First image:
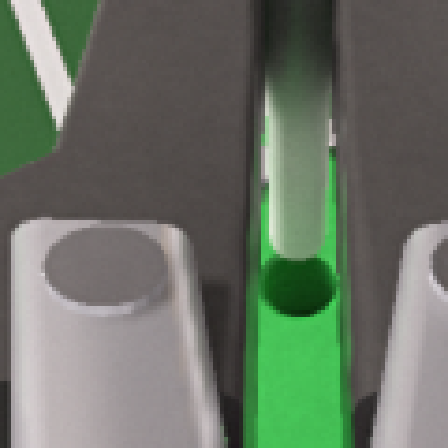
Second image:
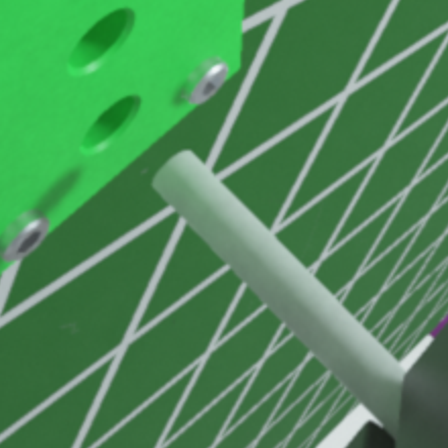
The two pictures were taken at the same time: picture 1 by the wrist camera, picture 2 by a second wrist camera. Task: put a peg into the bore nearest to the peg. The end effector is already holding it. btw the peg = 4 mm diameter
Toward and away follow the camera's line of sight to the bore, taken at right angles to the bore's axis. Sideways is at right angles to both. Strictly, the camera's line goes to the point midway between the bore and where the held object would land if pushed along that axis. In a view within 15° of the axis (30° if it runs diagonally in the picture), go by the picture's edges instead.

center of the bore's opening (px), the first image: [300, 283]
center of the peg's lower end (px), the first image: [297, 234]
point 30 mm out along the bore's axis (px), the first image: [284, 86]
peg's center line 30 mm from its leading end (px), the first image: [298, 43]
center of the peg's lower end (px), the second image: [172, 169]
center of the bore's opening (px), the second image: [111, 124]
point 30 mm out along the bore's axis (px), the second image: [390, 377]
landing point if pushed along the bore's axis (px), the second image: [120, 123]
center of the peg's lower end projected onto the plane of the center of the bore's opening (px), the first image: [300, 267]
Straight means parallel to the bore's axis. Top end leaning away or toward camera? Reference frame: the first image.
toward
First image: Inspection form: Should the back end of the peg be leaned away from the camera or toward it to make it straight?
The back end should be leaned 3.6° away from the camera.
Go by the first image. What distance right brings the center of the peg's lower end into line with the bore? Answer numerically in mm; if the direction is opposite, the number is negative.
0
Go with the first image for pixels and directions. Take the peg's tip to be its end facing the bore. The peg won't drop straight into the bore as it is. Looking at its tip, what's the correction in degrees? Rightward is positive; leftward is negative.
+1.7°
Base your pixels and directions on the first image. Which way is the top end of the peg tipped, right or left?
It's tipped right.
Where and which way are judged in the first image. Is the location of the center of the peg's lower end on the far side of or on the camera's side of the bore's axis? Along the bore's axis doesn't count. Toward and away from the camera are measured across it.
far side
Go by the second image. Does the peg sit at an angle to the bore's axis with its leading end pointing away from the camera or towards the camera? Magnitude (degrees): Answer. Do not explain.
away, 2.2°
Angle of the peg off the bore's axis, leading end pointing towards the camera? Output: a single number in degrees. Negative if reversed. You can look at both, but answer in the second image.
-2.2
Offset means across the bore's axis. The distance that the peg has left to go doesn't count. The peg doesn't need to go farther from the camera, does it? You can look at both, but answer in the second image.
No, it doesn't.
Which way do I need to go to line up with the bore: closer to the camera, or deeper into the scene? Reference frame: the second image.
Closer to the camera.
